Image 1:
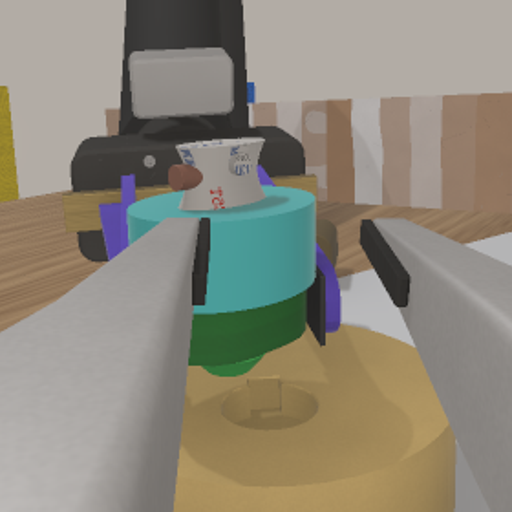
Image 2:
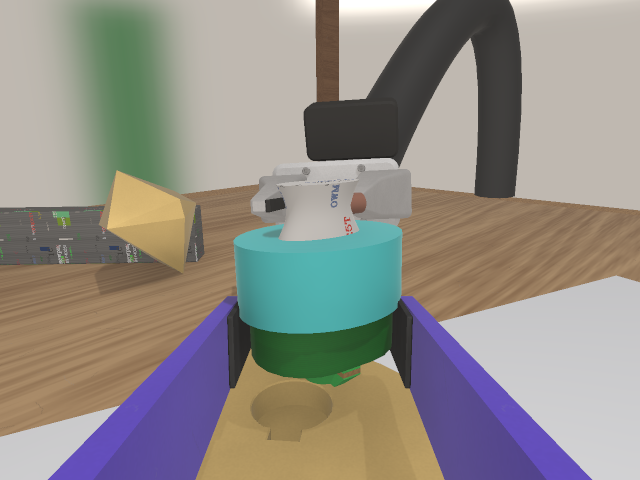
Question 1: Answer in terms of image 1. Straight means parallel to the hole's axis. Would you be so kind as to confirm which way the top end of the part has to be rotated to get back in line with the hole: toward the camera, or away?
Away

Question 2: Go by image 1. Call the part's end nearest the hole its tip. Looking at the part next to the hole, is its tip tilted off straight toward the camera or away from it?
Its tip is tilted off away from the camera.

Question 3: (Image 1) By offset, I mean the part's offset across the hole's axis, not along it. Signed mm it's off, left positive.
10 mm

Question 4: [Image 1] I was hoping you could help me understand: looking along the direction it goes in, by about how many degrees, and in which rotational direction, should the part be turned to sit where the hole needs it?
37° clockwise
